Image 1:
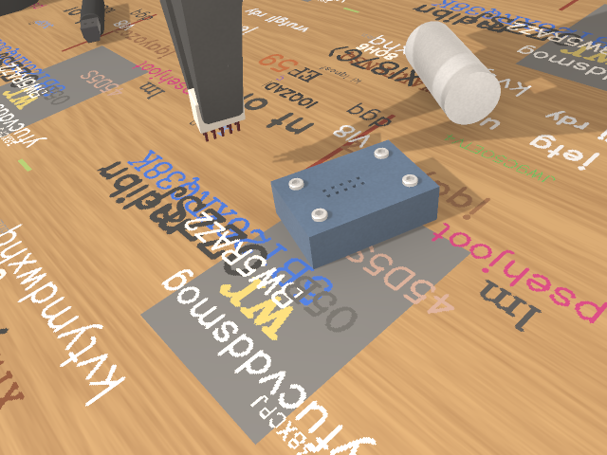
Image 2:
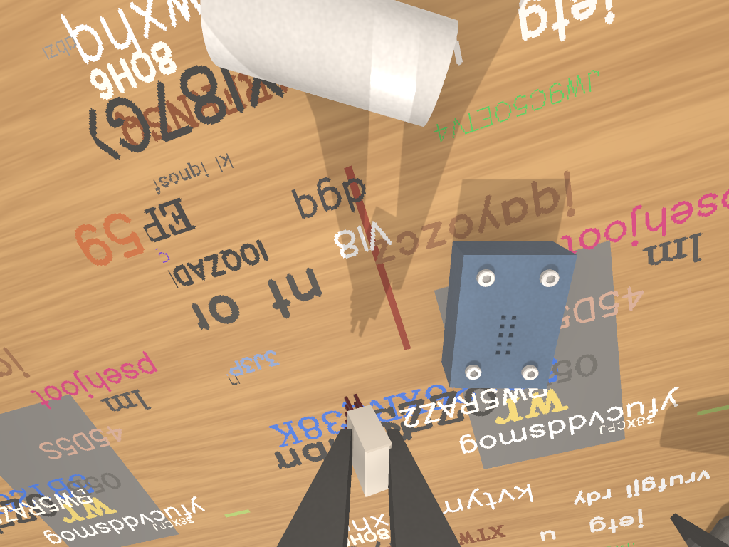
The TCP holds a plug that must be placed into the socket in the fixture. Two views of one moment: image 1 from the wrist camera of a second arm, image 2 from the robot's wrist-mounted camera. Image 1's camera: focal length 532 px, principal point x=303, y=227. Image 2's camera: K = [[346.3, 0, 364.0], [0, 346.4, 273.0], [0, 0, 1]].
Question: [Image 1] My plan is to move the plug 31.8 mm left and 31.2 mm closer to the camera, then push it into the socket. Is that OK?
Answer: Not yet. That move goes the wrong way. Swing the plug's back end 6° left and 21° farther from the camera, pivoting on its leading end. Move the plug 31.8 mm right and 31.2 mm closer to the camera. Then push it straight in.
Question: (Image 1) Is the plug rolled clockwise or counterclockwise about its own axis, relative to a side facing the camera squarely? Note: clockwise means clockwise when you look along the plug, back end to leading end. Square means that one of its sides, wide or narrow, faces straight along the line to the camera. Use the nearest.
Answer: counterclockwise
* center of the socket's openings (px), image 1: x=343, y=186
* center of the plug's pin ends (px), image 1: x=221, y=132
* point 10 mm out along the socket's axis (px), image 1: x=341, y=155
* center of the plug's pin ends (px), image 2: x=350, y=411
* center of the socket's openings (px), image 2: x=506, y=335
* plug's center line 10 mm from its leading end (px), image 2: x=364, y=440
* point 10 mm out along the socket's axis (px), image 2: x=522, y=359
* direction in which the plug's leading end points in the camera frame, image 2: [-0.36, -0.35, 0.87]
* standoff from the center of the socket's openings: 3.5 mm
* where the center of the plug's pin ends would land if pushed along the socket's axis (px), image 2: x=351, y=402
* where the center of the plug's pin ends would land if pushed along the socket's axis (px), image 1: x=223, y=141
